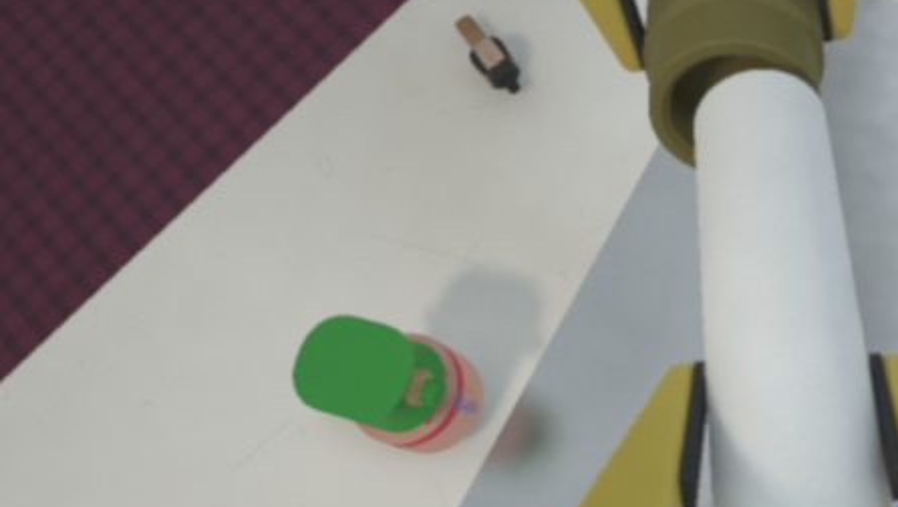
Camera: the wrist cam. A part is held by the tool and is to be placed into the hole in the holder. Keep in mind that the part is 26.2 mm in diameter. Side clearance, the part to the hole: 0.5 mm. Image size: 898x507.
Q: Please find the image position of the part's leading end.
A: (760, 127)

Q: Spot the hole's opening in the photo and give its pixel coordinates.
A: (735, 115)

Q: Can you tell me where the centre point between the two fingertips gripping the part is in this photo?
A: (788, 371)

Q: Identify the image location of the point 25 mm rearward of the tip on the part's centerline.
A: (770, 217)

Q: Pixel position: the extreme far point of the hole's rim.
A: (737, 164)

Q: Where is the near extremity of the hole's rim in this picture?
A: (733, 59)

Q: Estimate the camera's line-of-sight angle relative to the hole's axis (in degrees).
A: 42

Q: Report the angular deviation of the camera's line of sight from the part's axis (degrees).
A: 40

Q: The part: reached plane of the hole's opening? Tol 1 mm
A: no

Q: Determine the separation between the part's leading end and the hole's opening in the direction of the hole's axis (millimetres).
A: 6

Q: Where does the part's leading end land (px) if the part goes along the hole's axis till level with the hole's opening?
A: (759, 107)

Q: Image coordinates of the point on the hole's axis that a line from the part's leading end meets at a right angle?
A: (735, 135)

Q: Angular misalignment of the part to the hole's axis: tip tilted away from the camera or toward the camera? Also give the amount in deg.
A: 3 degrees away

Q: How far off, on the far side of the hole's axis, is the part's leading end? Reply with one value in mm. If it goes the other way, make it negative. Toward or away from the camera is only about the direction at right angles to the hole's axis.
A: -2

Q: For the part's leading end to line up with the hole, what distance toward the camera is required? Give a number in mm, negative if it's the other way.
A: -2

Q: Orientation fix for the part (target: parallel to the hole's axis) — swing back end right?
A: no

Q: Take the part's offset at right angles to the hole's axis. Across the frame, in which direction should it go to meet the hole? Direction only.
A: left

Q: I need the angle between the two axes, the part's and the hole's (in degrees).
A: 4
